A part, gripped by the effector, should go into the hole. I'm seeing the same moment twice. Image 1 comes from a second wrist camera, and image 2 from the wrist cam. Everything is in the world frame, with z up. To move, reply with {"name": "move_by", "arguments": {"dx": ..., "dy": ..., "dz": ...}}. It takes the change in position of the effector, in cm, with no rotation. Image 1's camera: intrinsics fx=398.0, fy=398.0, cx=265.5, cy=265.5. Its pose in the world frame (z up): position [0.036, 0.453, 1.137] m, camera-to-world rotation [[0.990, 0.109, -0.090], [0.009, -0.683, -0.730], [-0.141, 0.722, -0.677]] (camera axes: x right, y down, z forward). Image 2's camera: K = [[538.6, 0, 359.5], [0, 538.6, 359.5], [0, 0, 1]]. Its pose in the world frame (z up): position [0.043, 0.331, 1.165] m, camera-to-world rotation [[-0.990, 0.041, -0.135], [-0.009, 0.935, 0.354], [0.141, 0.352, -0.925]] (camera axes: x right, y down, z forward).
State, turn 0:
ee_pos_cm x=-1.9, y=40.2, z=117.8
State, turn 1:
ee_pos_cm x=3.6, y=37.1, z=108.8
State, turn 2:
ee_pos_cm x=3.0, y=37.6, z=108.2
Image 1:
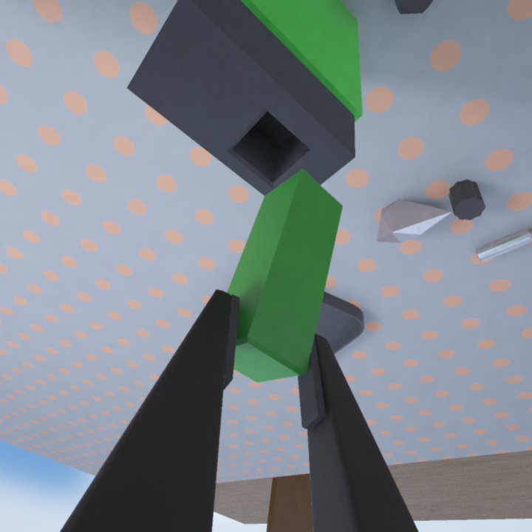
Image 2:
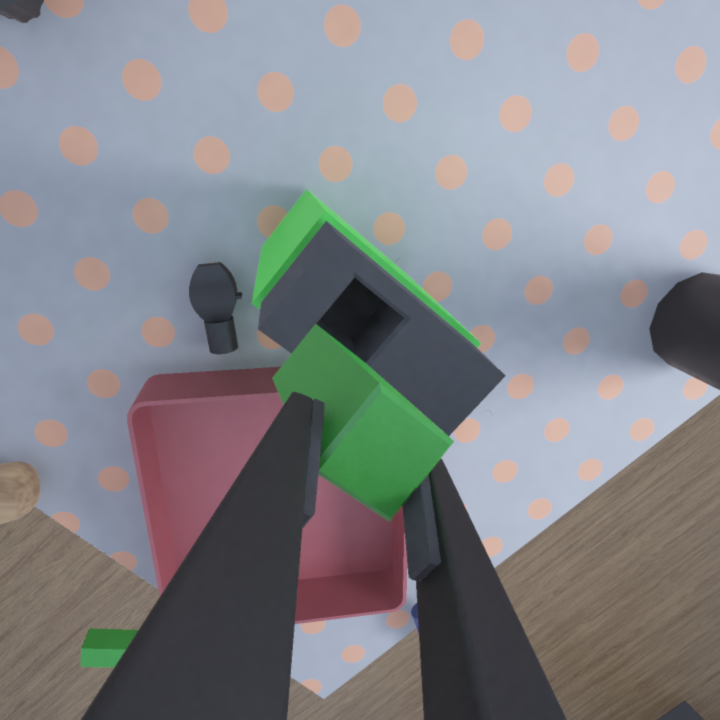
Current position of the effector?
x=3.0, y=37.6, z=108.2

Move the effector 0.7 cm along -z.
{"name": "move_by", "arguments": {"dx": 0.0, "dy": 0.0, "dz": -0.7}}

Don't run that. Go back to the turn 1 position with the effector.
{"name": "move_by", "arguments": {"dx": 0.6, "dy": -0.5, "dz": 0.6}}
